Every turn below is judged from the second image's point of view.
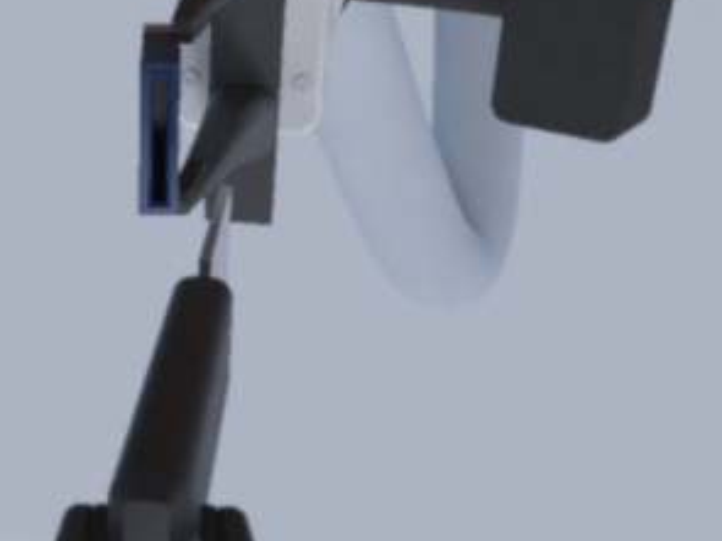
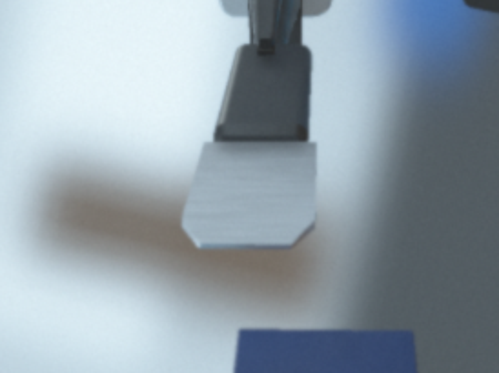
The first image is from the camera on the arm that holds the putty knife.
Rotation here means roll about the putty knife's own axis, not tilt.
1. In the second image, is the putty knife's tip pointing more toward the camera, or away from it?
Toward

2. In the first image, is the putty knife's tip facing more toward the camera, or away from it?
Away
